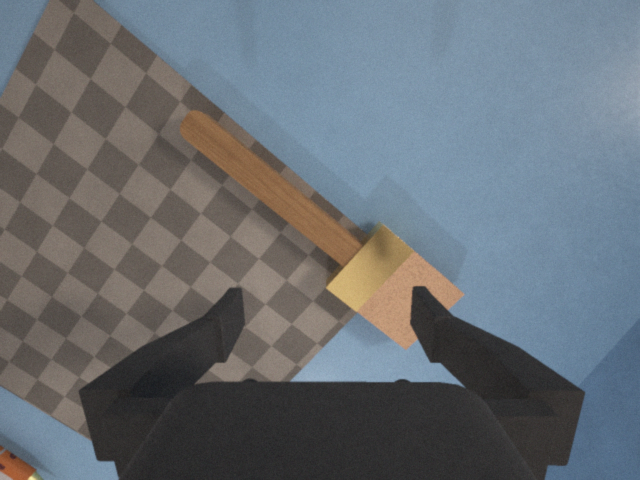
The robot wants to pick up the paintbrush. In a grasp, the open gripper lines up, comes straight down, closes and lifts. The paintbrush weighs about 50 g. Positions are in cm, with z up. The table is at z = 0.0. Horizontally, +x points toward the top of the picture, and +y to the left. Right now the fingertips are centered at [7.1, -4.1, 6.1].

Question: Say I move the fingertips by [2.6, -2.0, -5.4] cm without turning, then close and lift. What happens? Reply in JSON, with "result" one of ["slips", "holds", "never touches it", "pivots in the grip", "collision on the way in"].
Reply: {"result": "collision on the way in"}

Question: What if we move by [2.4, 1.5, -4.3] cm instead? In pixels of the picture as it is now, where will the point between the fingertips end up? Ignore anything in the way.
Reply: [302, 234]

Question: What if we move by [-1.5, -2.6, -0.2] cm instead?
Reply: [380, 332]
